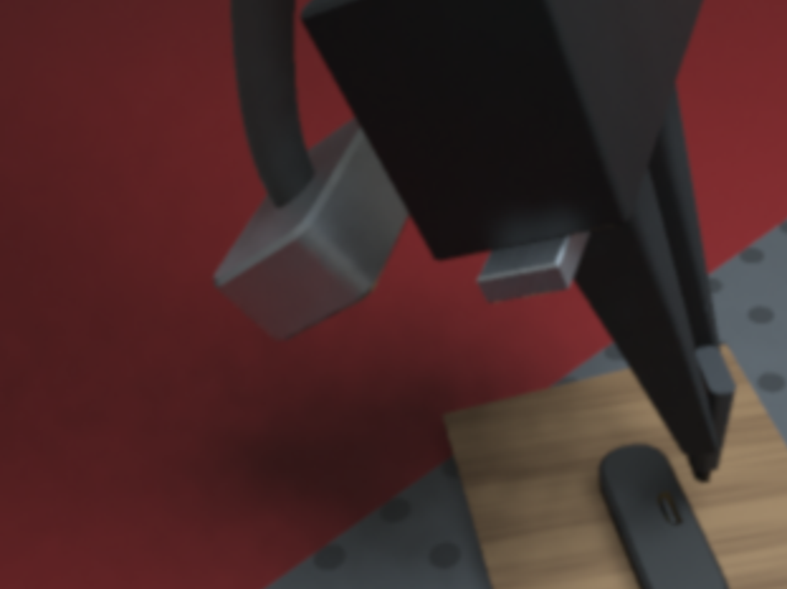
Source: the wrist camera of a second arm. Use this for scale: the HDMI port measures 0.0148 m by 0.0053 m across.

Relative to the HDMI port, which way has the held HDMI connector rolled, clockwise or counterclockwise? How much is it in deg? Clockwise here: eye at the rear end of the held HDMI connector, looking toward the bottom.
clockwise, 4 deg

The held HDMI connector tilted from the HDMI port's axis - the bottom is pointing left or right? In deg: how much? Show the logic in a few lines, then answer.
Bottom at (696, 468)
30 mm back along its center line: (708, 404)
If it were straight, that would be at (701, 404)
The difference has a component of 6.8 px right
At about 3.25 px/mm, that's 6.8 / 3.25 = 2.1 mm
Its rear end leans asin(2.1 / 30) = 4° that way, so its bottom points left
Final answer: left, 4 deg

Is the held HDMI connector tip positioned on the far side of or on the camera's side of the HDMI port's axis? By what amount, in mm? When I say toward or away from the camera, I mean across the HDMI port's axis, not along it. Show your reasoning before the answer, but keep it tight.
Bottom at (696, 468), HDMI port at (668, 508)
Gap along the axis ≈ 9.5 mm
Pushed straight in, it lands at (695, 486)
Its miss has a component of 24.3 px away from the camera
Scale that way ≈ 2.27 px/mm
Offset = 24.3 / 2.27 = 10.7 mm
Final answer: far side, 10.7 mm

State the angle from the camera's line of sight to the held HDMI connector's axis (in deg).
41 deg

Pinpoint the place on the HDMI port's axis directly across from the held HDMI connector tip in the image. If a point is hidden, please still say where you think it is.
(669, 491)
